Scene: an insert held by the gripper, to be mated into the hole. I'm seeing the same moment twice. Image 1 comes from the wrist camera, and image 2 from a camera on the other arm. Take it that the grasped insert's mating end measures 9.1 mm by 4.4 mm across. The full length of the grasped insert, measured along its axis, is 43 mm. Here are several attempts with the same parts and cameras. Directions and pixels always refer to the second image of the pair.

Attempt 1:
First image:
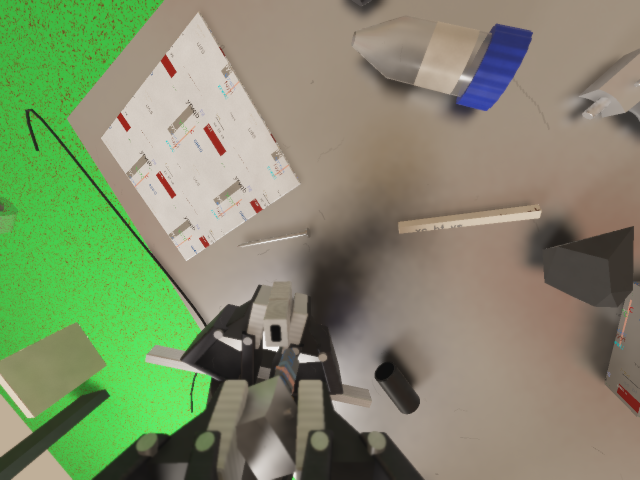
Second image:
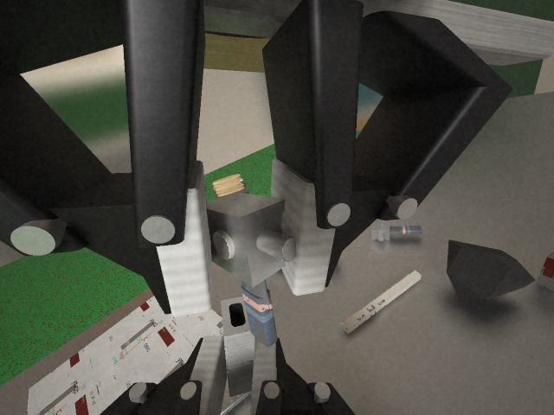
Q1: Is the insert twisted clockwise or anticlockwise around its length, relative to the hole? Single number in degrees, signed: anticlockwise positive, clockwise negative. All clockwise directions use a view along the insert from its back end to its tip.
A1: 27

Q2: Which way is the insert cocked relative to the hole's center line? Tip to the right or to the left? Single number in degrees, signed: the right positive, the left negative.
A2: 9
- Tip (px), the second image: [263, 335]

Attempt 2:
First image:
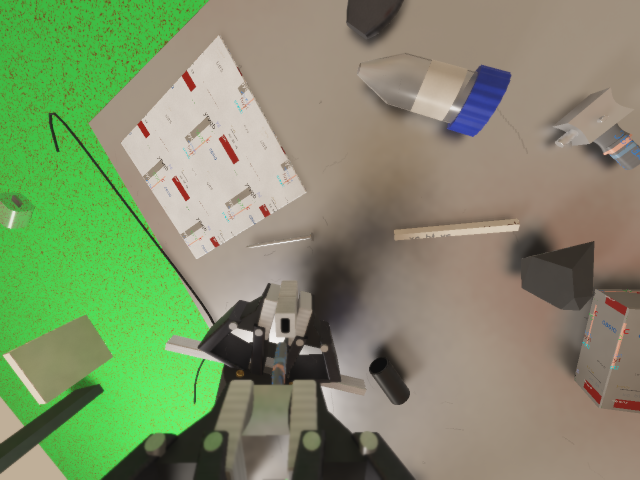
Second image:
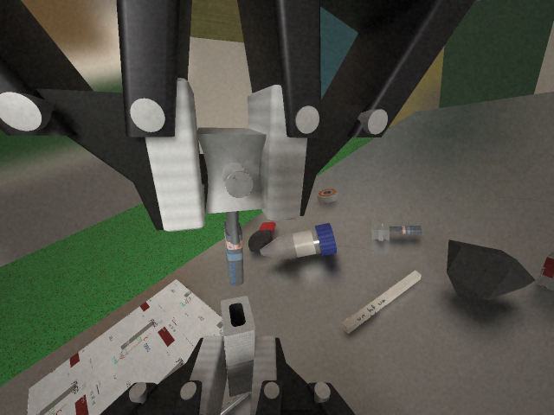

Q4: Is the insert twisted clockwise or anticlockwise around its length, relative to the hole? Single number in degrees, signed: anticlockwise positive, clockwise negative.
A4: 0

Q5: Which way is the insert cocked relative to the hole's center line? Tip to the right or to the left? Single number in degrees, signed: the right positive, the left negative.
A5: 0
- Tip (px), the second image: [235, 276]
